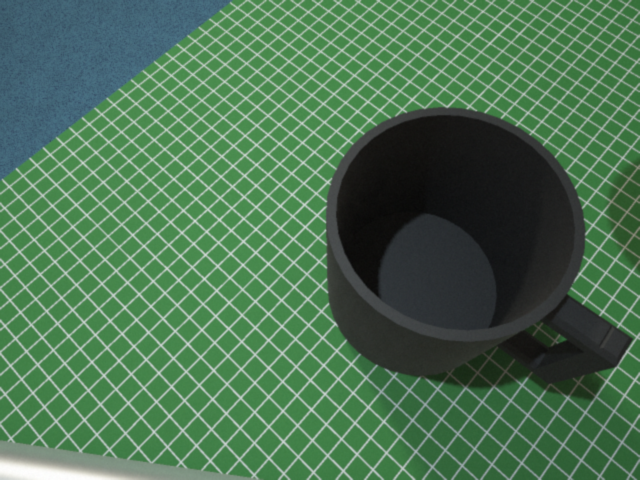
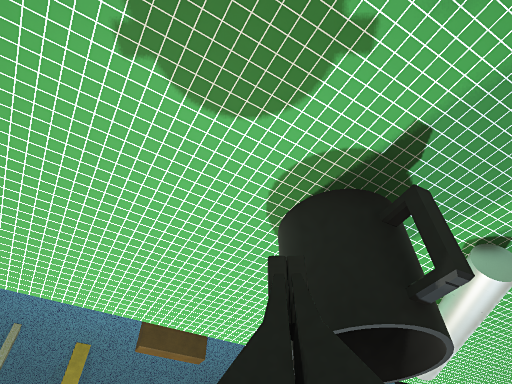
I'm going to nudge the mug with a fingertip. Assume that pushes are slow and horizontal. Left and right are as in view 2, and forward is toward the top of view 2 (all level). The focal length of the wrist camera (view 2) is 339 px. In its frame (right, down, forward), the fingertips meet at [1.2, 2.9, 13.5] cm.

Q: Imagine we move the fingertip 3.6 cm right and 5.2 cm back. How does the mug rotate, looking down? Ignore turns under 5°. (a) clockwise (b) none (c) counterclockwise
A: b
